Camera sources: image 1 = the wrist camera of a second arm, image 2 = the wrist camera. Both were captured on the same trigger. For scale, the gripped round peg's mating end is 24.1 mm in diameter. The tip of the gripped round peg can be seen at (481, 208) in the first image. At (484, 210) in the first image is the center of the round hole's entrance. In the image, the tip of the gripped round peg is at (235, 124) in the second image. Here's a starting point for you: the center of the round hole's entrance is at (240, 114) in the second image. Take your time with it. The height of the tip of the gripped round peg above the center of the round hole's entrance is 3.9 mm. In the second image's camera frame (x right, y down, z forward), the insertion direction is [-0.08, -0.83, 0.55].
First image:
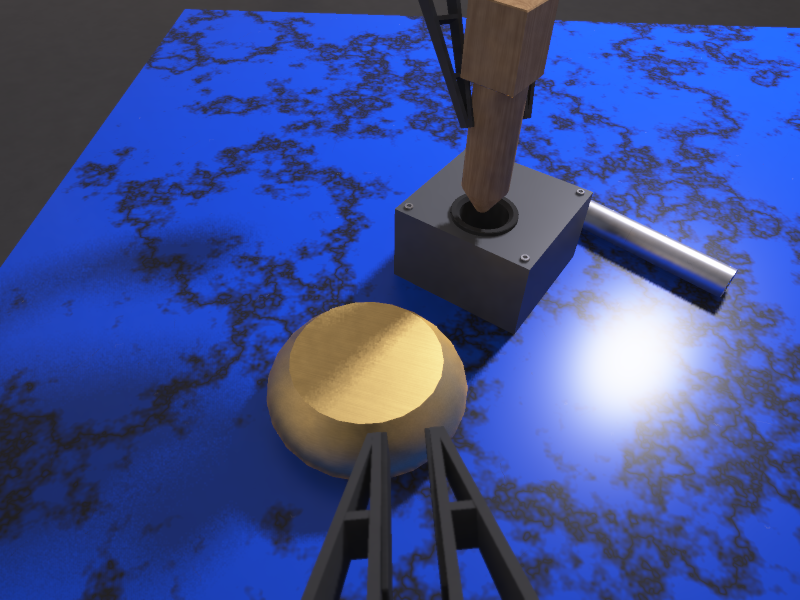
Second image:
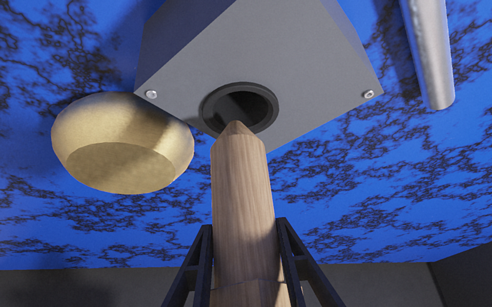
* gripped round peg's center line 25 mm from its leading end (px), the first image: (488, 168)
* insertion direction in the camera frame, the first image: [-0.02, 0.69, 0.72]
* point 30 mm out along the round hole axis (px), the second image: (246, 169)
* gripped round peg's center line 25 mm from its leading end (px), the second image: (239, 171)
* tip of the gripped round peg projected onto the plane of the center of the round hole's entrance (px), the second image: (234, 118)
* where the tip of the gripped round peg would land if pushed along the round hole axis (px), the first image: (481, 214)
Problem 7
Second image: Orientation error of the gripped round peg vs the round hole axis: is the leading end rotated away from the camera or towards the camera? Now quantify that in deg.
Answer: towards, 1°
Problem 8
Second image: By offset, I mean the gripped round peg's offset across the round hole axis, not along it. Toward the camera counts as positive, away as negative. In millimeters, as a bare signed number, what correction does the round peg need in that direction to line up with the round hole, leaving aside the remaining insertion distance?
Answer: 2.4
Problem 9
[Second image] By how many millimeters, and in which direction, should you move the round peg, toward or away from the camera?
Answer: 2.4 mm toward the camera
